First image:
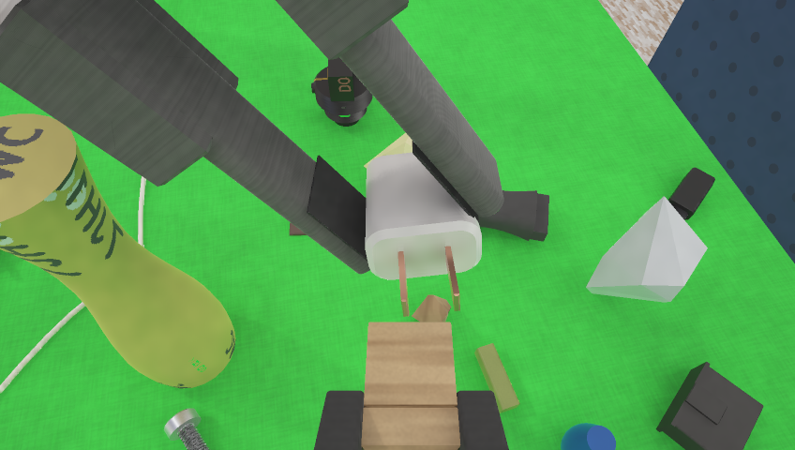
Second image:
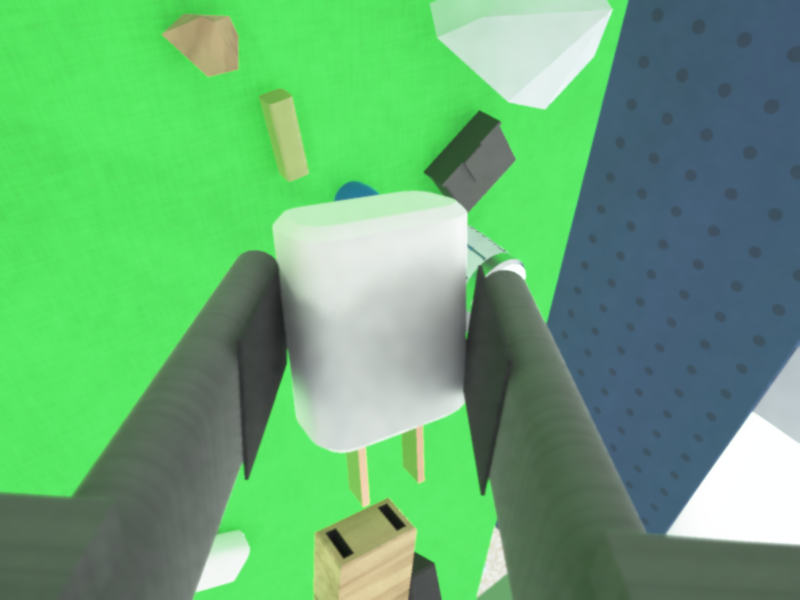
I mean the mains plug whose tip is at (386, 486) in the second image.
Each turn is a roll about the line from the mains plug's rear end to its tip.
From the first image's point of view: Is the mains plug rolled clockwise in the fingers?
yes
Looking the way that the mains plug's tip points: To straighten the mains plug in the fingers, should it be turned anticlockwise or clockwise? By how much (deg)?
clockwise, 30 deg
